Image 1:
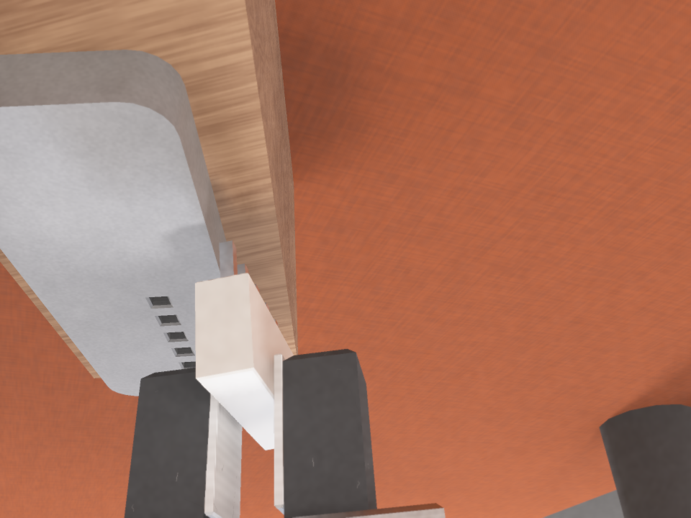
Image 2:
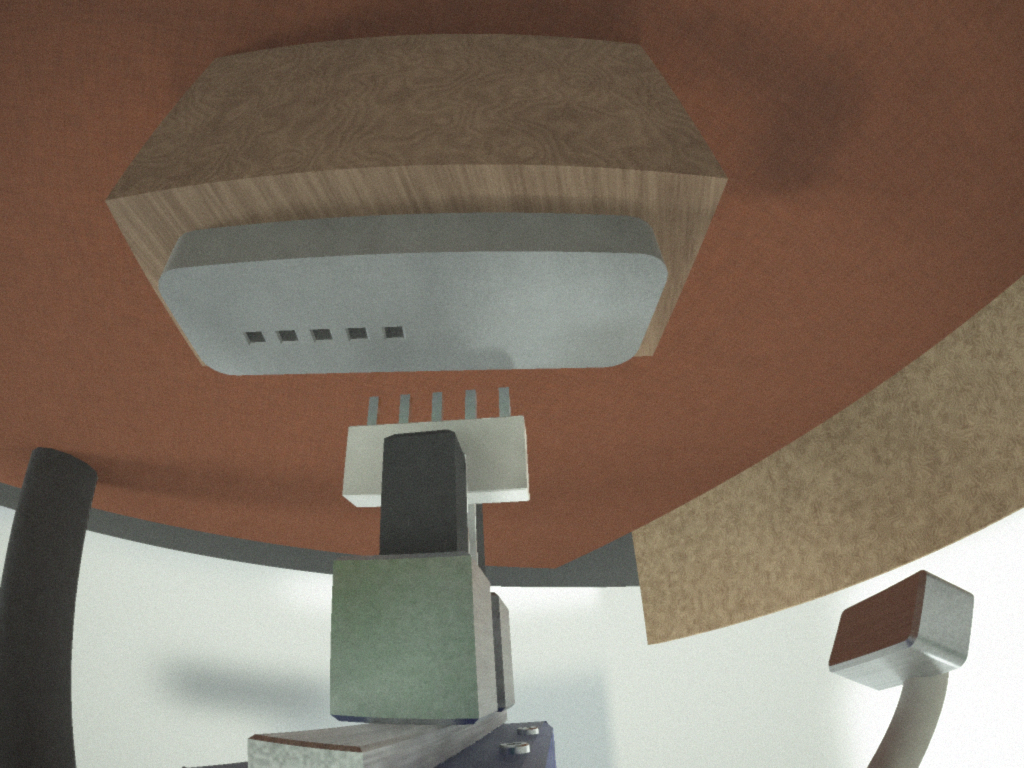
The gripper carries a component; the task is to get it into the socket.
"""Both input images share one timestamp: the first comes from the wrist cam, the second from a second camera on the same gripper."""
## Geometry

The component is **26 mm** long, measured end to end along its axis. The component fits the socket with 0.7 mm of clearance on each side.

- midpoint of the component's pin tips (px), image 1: [251, 287]
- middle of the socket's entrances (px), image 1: [176, 337]
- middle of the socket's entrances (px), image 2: [322, 336]
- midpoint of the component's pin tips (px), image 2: [438, 394]
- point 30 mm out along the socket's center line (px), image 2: [303, 463]
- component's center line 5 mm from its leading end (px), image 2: [437, 413]
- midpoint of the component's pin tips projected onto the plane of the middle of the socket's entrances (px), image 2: [438, 384]
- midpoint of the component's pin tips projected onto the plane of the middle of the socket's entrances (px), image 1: [252, 276]
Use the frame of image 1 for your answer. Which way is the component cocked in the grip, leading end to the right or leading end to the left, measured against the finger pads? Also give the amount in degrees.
4 degrees left
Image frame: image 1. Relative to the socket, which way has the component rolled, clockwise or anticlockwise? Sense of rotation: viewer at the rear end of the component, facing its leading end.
anticlockwise
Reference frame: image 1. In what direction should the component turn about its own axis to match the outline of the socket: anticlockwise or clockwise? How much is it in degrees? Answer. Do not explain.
9 degrees clockwise
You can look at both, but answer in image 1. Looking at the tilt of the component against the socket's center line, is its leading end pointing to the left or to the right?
left
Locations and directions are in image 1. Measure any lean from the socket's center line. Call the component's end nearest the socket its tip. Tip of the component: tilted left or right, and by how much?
Left by 4°
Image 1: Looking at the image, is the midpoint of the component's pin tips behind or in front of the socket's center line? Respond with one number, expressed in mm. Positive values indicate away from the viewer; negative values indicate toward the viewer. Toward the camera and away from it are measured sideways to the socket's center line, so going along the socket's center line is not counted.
-28.0
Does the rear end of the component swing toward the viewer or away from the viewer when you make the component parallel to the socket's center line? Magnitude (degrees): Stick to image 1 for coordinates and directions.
1 degree toward
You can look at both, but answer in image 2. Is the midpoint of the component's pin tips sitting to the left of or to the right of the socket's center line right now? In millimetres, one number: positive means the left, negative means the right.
-27.9
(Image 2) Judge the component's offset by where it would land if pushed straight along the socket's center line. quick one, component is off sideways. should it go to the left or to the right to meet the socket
to the left
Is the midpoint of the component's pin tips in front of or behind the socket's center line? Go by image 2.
behind
